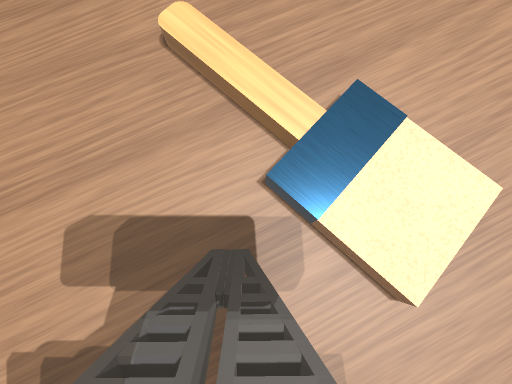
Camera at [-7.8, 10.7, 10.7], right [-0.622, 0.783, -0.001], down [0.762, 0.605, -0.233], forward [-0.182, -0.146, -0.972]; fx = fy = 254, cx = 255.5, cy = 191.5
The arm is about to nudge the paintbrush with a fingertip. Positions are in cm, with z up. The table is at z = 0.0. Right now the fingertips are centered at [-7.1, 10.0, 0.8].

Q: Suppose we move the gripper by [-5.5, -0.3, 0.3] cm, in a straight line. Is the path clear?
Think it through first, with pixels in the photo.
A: Path of the gripper's tip: [230, 255] to [309, 143]
Height above the table: 0.8 cm to 1.1 cm
After 2.7 cm, a finger hits the paintbrush at [287, 193].
Answer: No

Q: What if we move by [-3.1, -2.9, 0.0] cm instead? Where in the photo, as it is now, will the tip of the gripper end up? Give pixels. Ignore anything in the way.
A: [224, 150]
